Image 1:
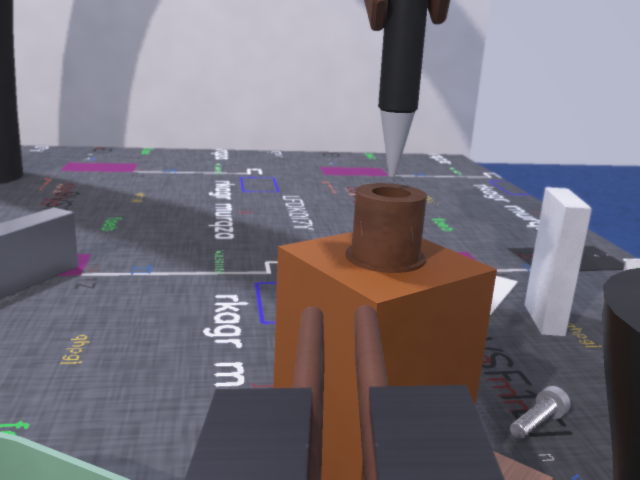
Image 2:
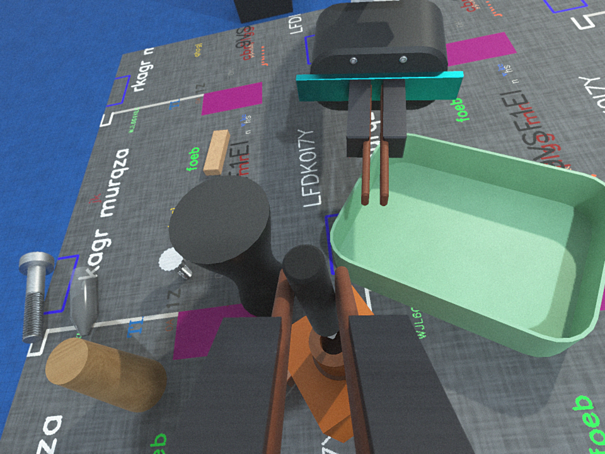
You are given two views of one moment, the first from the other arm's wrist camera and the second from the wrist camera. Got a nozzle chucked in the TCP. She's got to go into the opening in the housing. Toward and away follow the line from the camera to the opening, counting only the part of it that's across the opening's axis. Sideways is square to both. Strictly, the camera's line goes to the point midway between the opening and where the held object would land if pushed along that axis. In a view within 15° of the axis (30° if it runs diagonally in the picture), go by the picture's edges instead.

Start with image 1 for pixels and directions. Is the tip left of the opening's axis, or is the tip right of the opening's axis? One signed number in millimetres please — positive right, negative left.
-0.2
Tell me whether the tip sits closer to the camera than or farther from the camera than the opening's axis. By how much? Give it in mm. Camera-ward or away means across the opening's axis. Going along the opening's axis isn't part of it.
0.3 mm closer
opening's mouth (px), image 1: (391, 192)
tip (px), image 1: (392, 175)
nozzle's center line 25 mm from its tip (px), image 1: (398, 102)
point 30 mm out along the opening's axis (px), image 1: (399, 106)
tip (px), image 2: (332, 336)
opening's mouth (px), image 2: (333, 340)
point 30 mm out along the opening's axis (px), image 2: (325, 321)
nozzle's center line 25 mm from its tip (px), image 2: (326, 319)
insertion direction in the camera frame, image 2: [0.19, 0.52, 0.83]
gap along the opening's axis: 6.0 mm
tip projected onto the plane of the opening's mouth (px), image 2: (334, 339)
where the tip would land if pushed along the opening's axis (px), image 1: (390, 192)
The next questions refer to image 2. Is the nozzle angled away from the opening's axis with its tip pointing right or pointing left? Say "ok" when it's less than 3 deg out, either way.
ok
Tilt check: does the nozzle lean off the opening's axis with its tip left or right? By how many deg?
0 deg
